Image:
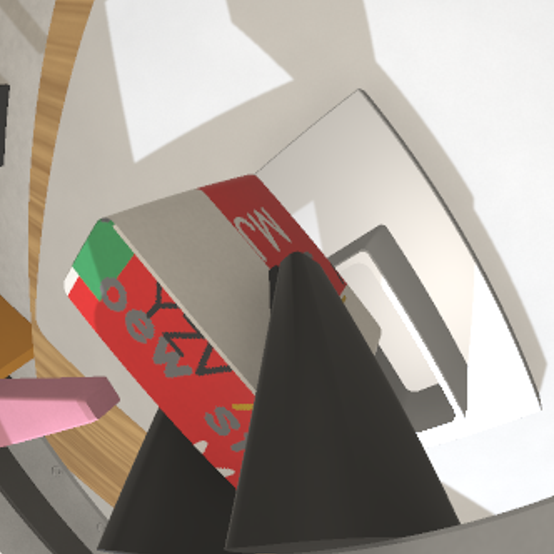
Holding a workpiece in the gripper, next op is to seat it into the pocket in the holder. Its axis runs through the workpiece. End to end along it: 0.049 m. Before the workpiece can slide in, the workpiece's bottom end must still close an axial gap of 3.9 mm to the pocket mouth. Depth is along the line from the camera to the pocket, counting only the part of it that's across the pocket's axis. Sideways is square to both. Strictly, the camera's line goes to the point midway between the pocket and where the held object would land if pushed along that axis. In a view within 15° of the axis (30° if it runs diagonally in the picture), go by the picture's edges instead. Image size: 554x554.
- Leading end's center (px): (293, 273)
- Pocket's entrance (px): (384, 359)
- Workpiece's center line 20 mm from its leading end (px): (261, 304)
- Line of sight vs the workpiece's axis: 27.5 deg
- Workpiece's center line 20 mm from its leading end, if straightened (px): (257, 306)
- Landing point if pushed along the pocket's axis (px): (299, 267)
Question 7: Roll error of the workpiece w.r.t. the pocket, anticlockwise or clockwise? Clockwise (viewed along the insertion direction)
Anticlockwise
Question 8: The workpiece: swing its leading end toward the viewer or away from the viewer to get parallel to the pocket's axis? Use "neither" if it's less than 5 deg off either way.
neither
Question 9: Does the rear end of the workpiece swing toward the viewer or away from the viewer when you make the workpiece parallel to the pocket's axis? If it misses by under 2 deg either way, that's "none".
Away
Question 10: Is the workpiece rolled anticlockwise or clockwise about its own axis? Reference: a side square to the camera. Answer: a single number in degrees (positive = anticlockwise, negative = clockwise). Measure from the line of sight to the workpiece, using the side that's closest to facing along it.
-5.4
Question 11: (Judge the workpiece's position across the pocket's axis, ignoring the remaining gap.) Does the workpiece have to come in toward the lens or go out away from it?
out
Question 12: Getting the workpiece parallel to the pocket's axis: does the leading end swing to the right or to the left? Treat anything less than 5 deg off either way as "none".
none
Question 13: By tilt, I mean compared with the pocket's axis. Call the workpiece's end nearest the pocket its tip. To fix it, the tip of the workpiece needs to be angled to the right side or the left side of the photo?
It needs to be angled to the right side.
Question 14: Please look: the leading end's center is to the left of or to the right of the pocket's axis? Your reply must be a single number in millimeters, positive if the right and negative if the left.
-31.7
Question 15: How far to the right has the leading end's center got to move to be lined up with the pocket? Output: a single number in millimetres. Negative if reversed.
31.7
